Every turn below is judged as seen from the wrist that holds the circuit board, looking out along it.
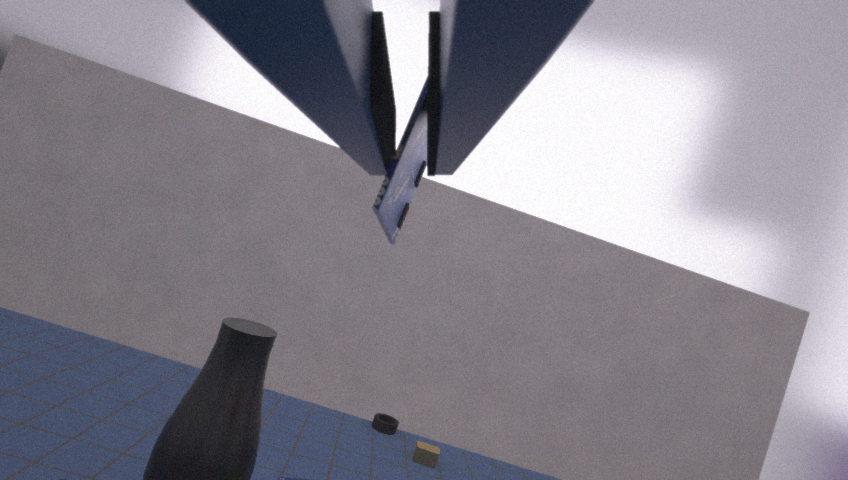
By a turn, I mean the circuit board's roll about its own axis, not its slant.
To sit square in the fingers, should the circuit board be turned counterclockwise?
Yes
